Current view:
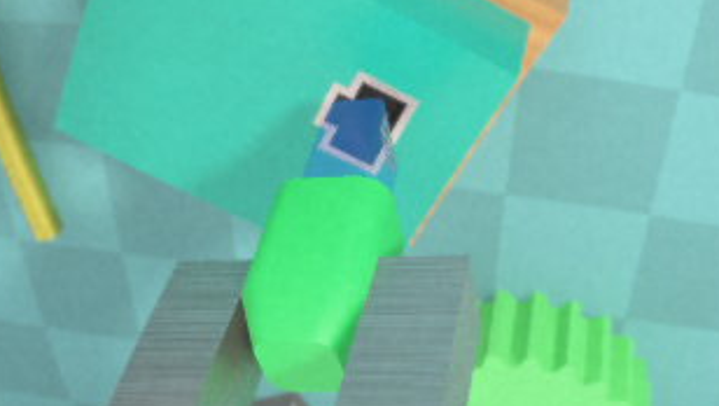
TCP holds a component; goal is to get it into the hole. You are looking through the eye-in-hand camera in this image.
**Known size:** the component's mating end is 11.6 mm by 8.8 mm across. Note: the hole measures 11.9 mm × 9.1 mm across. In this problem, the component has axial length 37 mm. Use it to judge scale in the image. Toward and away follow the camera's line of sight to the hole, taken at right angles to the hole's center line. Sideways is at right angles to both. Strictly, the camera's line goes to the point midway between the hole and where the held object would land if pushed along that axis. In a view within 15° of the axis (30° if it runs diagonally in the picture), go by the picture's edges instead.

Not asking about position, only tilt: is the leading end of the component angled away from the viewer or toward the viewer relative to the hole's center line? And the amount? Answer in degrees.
toward, 6.8 deg
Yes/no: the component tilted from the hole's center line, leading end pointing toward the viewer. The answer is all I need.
yes
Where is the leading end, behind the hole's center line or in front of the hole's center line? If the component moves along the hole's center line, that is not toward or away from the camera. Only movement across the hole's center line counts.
in front
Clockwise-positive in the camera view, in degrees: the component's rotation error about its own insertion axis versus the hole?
-34.4°
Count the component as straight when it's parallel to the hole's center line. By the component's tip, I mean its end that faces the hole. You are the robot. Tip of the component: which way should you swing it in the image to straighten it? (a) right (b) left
a
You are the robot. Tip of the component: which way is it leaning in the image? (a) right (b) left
b
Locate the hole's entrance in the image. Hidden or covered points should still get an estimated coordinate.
(367,124)
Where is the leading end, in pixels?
(366,134)
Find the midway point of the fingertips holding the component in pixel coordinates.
(326,292)
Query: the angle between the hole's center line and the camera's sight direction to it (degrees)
35.0 deg
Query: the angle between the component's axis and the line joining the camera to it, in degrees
42.5 deg
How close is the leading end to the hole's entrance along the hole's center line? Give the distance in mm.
7.2 mm
